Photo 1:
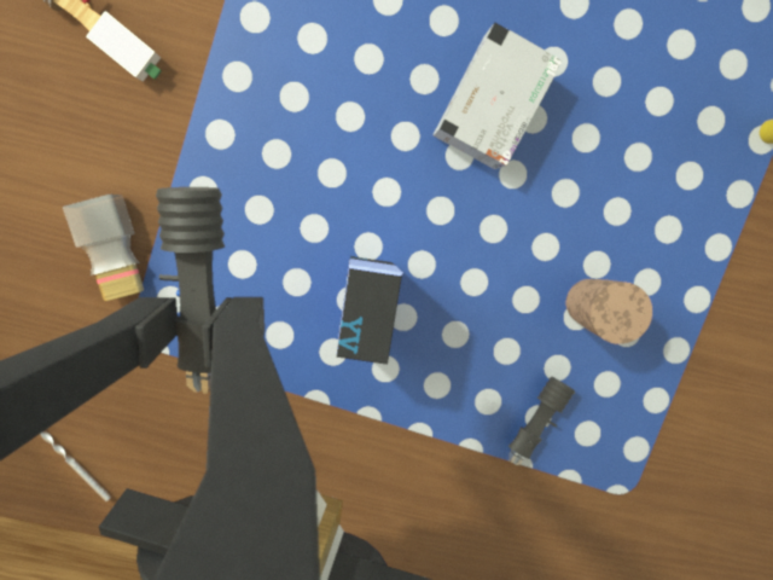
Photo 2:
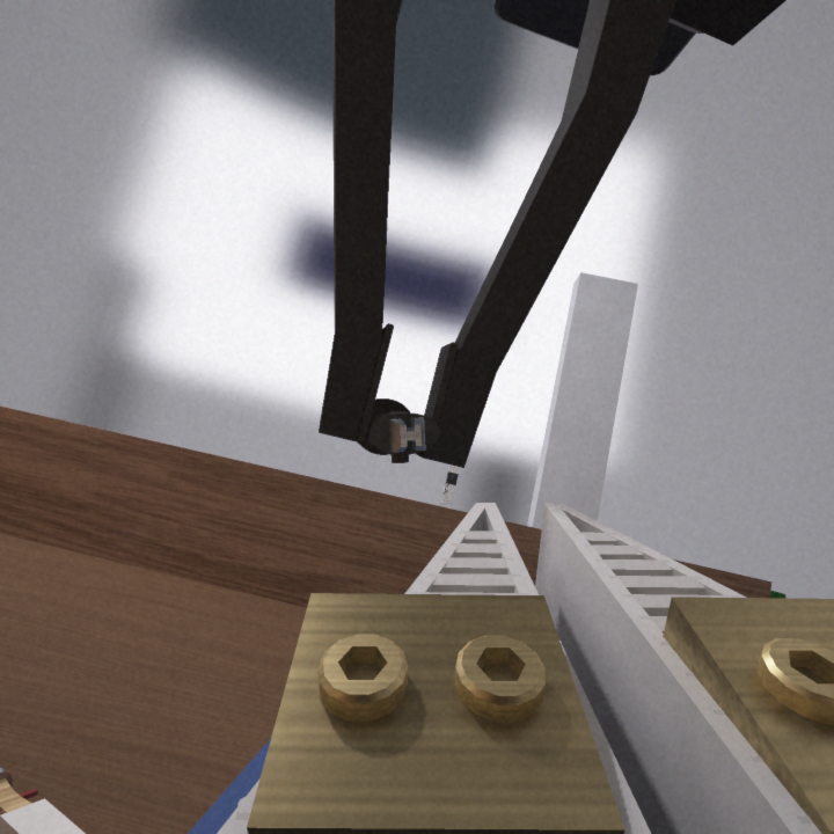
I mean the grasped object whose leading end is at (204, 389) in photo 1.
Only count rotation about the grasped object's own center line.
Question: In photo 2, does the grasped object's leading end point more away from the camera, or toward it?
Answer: toward

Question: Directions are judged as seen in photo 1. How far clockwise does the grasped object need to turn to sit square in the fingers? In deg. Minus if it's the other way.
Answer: -17

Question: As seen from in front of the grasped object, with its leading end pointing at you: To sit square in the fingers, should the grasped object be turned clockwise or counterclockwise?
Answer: clockwise
